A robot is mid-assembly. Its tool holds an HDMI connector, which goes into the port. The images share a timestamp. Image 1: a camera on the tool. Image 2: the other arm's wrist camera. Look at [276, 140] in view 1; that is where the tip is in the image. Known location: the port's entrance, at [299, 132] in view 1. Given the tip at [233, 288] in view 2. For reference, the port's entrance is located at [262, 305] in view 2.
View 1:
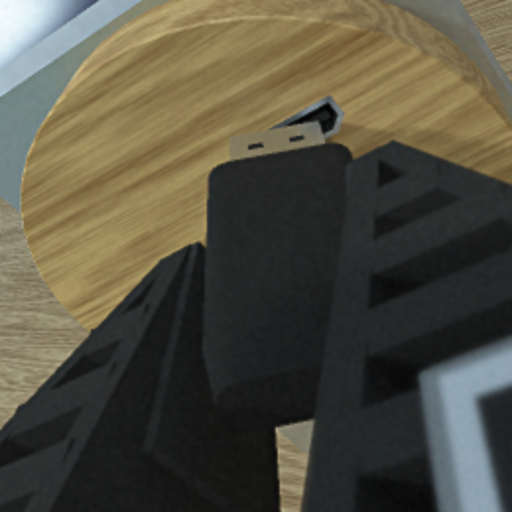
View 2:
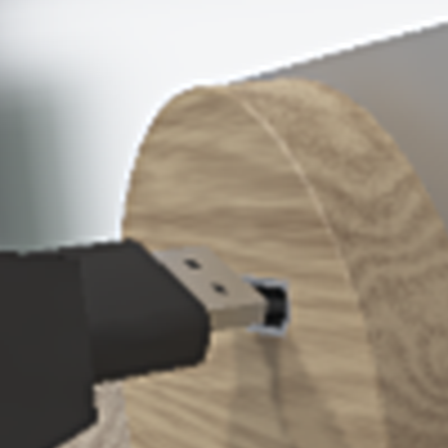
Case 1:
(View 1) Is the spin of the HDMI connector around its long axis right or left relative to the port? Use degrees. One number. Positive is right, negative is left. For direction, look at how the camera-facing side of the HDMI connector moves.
27

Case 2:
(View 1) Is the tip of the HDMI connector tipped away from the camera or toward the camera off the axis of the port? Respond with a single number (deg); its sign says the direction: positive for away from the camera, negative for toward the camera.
7

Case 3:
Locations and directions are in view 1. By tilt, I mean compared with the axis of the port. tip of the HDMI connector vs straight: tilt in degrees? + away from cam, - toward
+7°

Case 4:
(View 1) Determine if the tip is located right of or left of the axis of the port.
Left

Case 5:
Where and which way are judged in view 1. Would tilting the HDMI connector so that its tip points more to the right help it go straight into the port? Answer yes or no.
yes

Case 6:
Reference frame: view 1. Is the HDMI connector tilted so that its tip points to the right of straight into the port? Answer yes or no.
no
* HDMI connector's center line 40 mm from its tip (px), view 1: [311, 355]
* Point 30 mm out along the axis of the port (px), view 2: [8, 342]
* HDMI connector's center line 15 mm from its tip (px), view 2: [120, 306]
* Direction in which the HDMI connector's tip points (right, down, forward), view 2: [0.88, -0.19, 0.44]
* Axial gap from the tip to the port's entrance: 2.2 mm
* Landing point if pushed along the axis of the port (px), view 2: [251, 286]
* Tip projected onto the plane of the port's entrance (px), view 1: [276, 131]

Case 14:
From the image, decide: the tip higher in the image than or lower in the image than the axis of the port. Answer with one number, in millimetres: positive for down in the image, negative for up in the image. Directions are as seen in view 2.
-2.4
